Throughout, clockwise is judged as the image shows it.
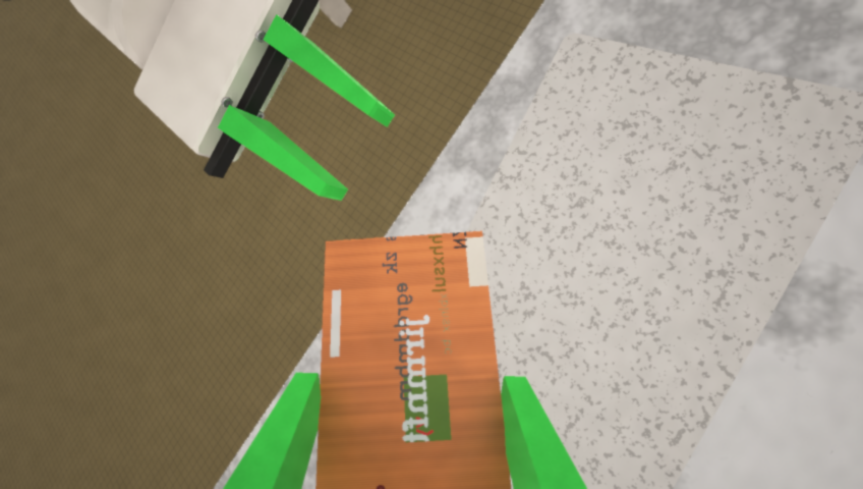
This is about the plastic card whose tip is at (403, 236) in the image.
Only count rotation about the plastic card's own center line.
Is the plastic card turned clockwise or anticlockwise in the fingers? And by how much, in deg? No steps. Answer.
Anticlockwise, 5°
